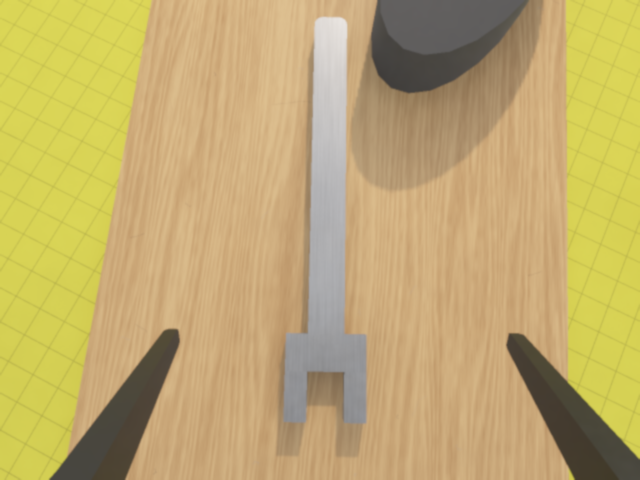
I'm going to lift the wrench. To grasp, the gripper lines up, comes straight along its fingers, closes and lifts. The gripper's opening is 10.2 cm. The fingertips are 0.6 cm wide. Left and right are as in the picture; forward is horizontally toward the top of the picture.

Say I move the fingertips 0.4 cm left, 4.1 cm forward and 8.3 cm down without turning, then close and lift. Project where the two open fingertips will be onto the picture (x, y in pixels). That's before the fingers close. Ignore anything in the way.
(225, 247) and (426, 250)

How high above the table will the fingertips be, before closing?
0.6 cm

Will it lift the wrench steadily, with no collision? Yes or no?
Yes

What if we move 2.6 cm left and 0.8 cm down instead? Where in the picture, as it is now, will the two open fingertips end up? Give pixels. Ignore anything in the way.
(106, 334) and (417, 338)
